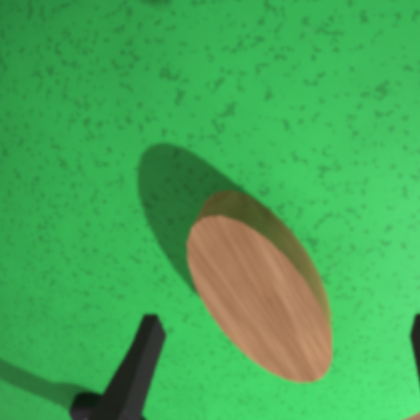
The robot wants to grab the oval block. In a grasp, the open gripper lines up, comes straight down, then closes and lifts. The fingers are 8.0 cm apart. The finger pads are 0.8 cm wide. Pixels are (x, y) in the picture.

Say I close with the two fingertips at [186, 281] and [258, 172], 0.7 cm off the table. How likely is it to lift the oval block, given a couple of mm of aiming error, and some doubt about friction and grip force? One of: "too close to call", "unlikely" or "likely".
too close to call
